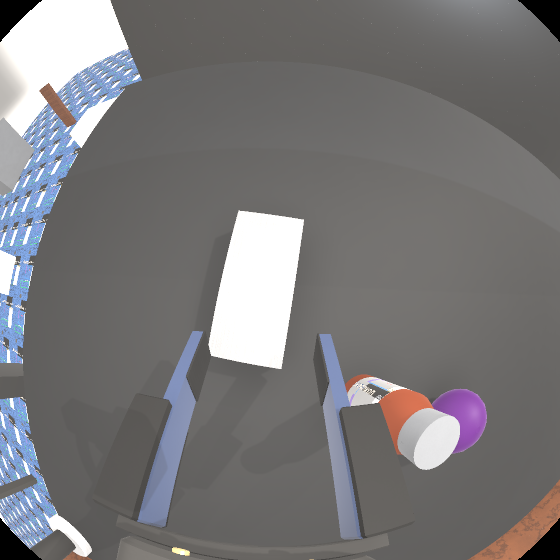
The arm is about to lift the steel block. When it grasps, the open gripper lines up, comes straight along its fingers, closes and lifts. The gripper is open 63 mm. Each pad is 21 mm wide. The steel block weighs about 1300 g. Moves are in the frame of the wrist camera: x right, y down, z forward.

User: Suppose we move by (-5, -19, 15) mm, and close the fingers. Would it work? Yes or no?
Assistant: No

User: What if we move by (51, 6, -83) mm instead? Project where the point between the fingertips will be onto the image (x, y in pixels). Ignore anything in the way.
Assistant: (420, 437)

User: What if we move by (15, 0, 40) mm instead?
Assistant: (285, 331)

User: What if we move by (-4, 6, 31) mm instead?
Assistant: (259, 341)

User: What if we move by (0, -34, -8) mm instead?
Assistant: (259, 289)

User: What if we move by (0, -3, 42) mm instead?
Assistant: (265, 326)

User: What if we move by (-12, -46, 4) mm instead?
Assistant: (240, 267)
